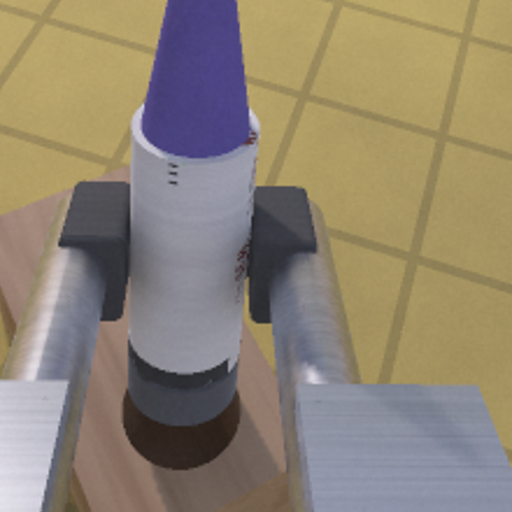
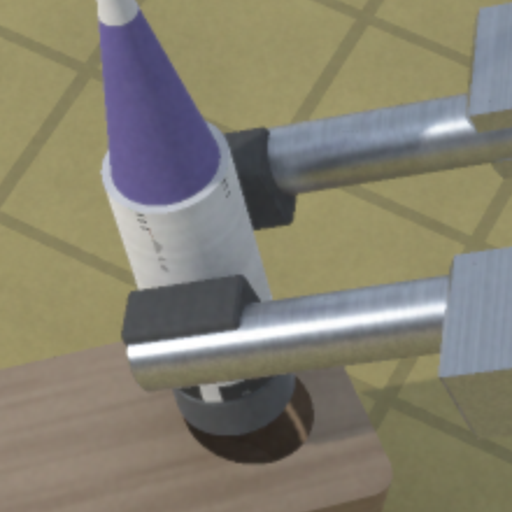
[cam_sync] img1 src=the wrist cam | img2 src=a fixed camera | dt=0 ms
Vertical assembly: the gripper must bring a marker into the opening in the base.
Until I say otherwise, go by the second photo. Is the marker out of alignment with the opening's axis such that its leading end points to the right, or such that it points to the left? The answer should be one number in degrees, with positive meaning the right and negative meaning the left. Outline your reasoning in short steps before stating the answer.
Leading end at [235, 390]
50 mm back along its center line: [167, 171]
If it were straight, that would be at [279, 182]
The difference has a component of 112.1 px to the left
At about 7.42 px/mm, that's 112.1 / 7.42 = 15.1 mm
Its top leans asin(15.1 / 50) = 18° that way, so its leading end points to the right
Answer: 18
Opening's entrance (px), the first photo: [181, 408]
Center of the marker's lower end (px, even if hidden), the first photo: [182, 384]
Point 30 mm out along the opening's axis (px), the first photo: [184, 324]
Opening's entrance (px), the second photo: [247, 408]
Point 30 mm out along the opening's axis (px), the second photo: [273, 289]
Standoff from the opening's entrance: 4.1 mm
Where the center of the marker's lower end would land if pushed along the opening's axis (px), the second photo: [232, 406]
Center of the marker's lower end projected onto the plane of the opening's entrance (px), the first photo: [181, 394]
